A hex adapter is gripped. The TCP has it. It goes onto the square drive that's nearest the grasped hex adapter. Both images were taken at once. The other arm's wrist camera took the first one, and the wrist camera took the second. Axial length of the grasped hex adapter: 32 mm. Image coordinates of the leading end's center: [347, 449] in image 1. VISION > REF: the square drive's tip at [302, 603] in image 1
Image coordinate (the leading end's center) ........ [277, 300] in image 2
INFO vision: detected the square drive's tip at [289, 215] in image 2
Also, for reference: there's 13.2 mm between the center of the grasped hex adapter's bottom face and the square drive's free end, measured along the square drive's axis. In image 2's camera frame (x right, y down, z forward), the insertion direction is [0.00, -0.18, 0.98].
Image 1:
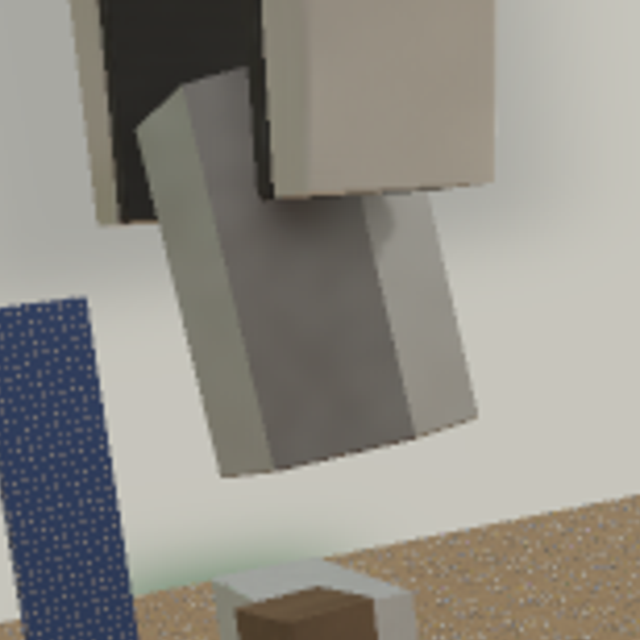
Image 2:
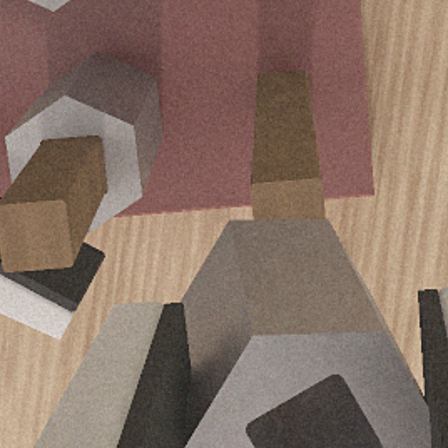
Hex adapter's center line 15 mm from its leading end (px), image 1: [309, 284]
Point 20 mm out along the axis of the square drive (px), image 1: [273, 383]
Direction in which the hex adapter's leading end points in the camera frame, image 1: [0.24, 0.97, 0.07]
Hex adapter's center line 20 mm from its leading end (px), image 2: [299, 379]
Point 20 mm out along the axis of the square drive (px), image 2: [291, 281]
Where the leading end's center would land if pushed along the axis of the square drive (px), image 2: [276, 255]
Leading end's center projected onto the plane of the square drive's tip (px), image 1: [365, 592]

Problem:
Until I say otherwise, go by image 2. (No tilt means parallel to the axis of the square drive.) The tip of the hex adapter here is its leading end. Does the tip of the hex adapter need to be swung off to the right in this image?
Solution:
Yes.

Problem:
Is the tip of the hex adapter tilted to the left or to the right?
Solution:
The tip is tilted to the left.

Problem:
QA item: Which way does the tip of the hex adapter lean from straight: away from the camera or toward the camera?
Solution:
The tip leans 3° away from the camera.

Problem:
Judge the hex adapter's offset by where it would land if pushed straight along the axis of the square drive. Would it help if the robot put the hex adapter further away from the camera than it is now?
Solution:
No

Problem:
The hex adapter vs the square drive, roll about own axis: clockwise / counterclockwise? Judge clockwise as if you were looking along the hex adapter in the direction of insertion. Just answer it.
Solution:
Counterclockwise

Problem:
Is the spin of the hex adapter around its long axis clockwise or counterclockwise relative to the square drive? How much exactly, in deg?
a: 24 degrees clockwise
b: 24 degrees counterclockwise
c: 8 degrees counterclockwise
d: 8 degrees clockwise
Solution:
b
